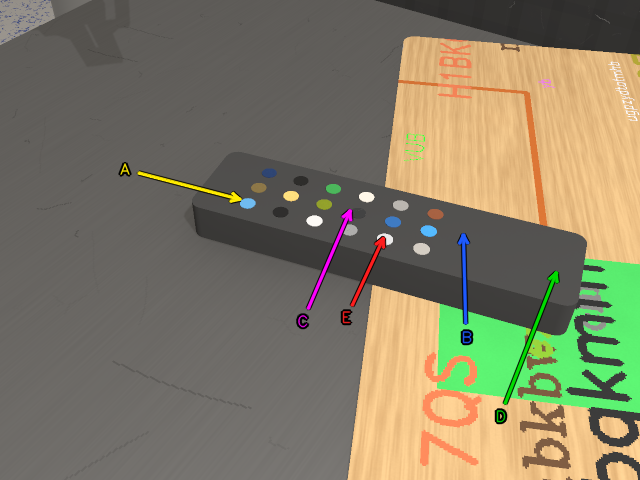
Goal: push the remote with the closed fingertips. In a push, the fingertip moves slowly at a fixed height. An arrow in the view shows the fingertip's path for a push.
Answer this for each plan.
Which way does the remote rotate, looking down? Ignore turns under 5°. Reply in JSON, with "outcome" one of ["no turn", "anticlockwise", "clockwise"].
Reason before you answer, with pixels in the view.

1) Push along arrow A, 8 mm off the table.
Center of mass: [382, 235]
Path: [139, 173] to [239, 199]
Looking along the push, its line passes 1 mm left of the center of mass.
That leaves almost no lever to turn it.
Answer: {"outcome": "no turn"}
